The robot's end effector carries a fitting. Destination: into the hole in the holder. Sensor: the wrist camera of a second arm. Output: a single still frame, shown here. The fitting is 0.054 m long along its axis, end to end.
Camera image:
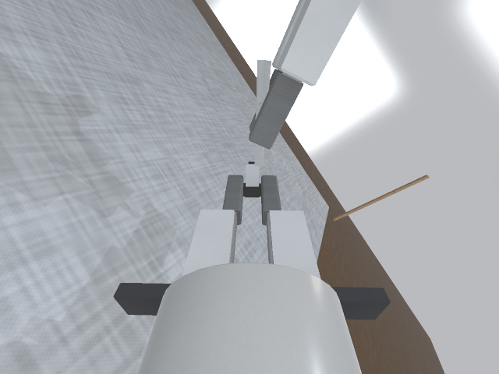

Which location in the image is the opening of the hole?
[252, 162]

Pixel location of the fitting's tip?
[258, 165]

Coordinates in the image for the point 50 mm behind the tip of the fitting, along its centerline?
[263, 70]

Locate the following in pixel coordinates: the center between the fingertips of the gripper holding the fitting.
[259, 137]

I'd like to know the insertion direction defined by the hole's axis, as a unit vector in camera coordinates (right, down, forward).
[-0.01, 0.89, 0.45]

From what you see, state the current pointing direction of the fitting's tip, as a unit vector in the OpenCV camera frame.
[-0.03, 0.88, 0.48]

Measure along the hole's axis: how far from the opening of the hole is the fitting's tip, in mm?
2.3 mm

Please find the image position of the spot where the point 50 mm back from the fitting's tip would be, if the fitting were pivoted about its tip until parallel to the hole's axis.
[261, 70]

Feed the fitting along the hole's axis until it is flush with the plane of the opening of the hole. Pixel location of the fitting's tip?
[258, 168]

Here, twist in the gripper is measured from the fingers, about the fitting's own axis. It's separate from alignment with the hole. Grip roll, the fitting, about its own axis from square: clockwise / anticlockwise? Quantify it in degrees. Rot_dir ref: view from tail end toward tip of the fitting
Unclear from this view: probably between 41 degrees clockwise and 21 degrees anticlockwise. A closer look or another angle would help.

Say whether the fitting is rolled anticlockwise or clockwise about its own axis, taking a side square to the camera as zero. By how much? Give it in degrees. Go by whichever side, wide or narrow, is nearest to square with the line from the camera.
Hard to tell from this view: somewhere between 60 degrees clockwise and 3 degrees anticlockwise. I'd look again from closer, or from another side.

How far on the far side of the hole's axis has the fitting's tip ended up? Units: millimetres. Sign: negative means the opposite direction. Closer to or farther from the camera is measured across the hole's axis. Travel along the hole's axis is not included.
-10.1

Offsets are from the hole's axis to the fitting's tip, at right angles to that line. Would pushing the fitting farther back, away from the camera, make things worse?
No

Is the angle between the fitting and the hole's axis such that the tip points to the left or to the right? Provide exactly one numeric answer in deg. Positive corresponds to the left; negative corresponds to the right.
1

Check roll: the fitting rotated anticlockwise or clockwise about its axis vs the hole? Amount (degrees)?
Unclear from this view: somewhere between 32 degrees clockwise and 30 degrees anticlockwise. I'd look again from closer, or from another side.
